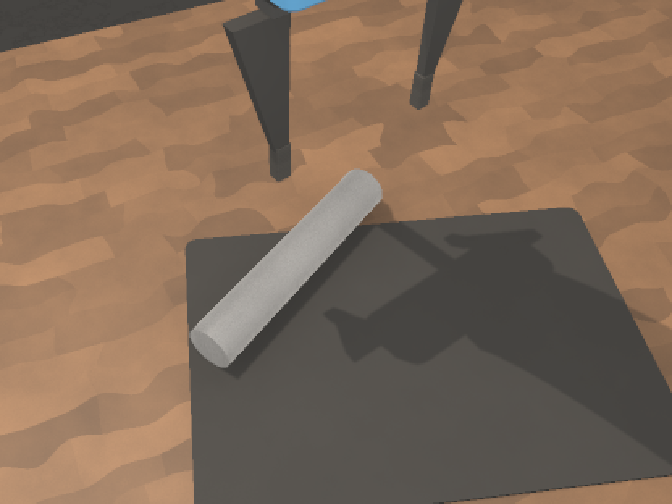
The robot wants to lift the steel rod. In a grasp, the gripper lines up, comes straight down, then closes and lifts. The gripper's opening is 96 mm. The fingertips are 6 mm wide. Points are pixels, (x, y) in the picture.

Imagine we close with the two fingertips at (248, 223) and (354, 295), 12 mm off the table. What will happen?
It's held firmly, and lifts cleanly.
